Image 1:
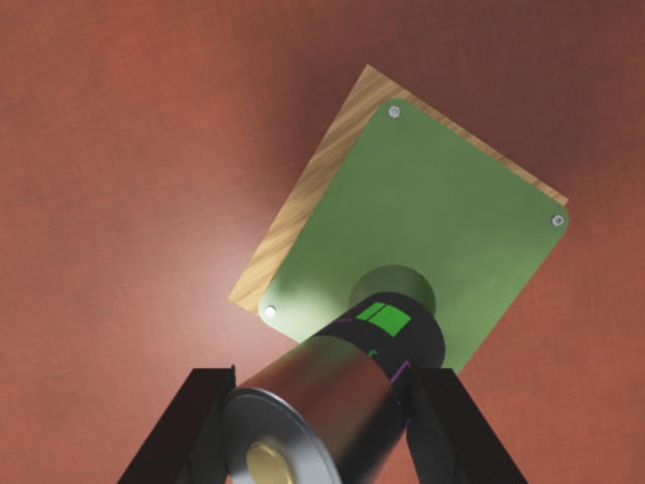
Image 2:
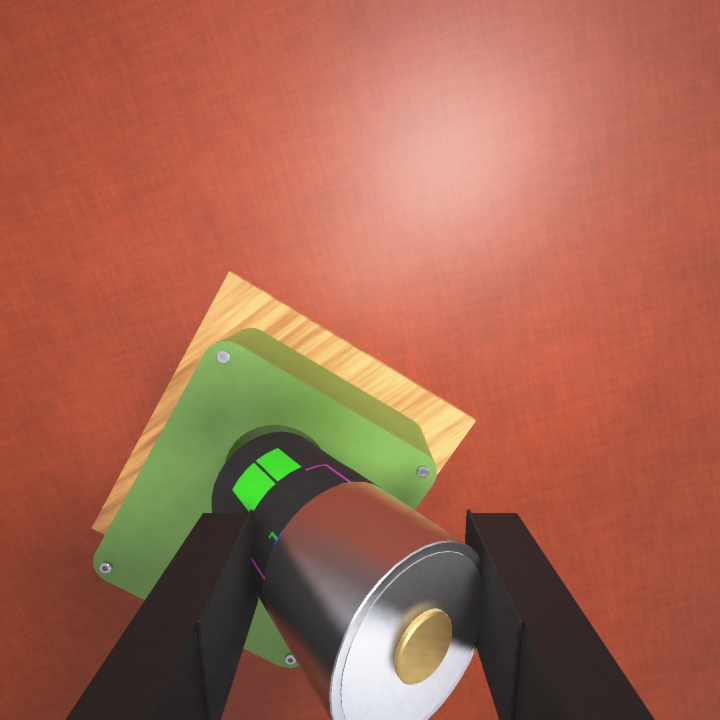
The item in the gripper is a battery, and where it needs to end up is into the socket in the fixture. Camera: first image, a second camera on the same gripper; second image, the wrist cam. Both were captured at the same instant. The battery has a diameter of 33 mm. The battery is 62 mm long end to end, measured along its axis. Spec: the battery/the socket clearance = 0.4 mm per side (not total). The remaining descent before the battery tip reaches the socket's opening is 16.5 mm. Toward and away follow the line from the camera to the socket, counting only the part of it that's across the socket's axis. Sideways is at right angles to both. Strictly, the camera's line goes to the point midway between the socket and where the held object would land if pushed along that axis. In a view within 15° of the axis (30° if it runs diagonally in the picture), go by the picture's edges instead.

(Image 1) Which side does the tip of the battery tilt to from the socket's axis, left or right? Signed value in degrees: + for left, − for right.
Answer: -31
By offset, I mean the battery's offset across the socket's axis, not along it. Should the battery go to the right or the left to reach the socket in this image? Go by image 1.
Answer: The right
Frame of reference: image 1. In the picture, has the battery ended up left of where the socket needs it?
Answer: Yes
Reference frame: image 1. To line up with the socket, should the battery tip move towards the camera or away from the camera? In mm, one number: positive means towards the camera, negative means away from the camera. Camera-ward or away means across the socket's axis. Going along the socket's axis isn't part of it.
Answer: 3
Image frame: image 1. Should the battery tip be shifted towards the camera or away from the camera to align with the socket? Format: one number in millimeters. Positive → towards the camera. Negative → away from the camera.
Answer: 3
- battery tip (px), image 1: (395, 338)
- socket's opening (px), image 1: (391, 307)
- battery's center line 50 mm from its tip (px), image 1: (306, 433)
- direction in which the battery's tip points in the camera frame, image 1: [0.56, -0.18, 0.81]
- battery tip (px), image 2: (271, 488)
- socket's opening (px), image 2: (277, 474)
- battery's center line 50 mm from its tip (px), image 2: (379, 600)
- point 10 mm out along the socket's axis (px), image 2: (270, 491)
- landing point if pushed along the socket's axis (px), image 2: (282, 461)
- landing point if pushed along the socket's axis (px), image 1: (386, 318)
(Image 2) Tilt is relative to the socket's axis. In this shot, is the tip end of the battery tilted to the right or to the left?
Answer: It's tilted to the left.
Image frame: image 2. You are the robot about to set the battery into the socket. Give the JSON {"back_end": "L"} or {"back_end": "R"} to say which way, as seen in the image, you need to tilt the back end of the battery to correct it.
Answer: {"back_end": "L"}
